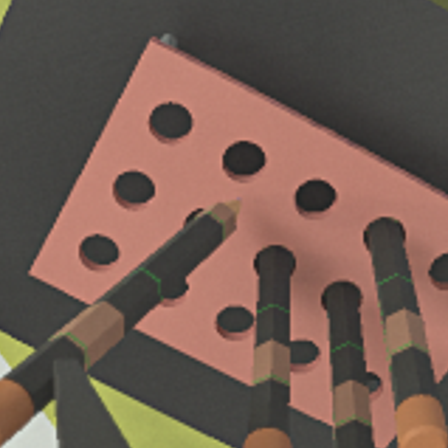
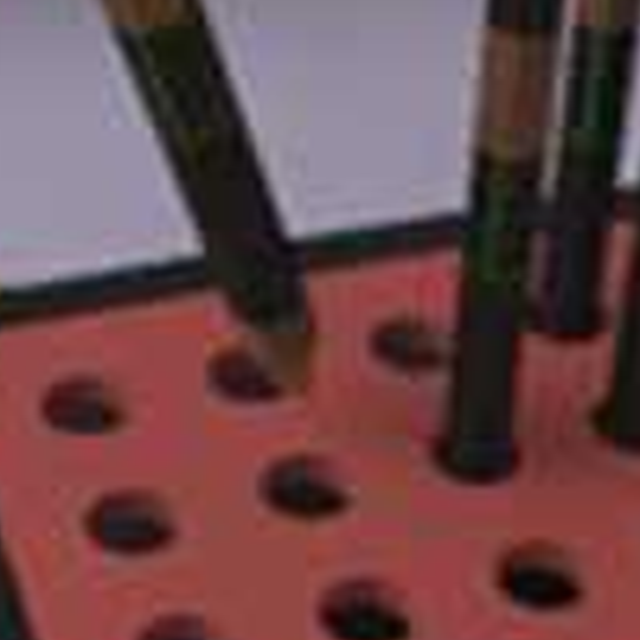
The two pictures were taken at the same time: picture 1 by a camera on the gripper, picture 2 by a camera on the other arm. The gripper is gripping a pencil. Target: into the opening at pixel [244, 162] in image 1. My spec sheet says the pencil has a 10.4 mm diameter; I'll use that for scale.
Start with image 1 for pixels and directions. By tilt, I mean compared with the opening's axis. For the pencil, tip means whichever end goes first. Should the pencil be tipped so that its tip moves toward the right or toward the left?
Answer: Its tip should move toward the left.
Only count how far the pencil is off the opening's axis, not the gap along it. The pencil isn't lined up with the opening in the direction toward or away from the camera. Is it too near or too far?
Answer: Too far
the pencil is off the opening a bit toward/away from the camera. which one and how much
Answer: away, 11 mm
